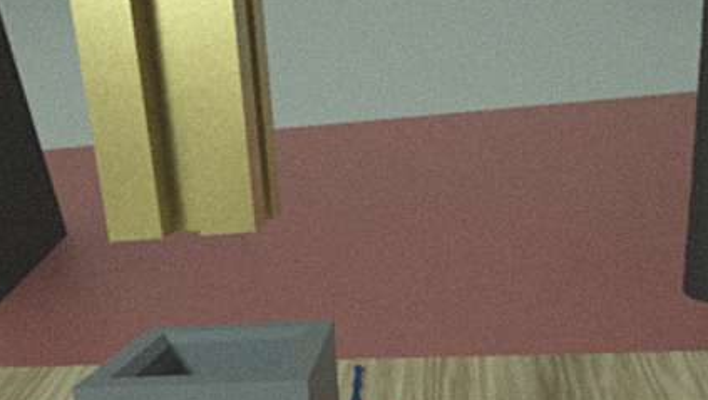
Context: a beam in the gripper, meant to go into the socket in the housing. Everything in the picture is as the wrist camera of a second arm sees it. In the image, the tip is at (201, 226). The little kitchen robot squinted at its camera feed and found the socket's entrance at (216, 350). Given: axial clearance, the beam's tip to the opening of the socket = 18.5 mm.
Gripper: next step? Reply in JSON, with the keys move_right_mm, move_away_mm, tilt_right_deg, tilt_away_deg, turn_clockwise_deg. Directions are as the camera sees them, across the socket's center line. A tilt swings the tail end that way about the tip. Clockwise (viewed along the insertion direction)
{"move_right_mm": 0.0, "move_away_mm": 0.0, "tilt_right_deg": 0, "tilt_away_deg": 0, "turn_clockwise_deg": 0}
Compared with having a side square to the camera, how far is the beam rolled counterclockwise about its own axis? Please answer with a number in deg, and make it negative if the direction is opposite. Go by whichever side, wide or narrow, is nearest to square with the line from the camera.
-16
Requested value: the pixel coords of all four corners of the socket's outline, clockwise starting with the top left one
(123, 374), (170, 334), (297, 328), (273, 369)
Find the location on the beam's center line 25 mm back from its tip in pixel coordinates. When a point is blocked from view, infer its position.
(177, 35)
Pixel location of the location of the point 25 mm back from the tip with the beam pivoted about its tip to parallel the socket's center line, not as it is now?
(178, 35)
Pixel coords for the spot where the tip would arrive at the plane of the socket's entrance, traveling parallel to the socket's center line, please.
(216, 350)
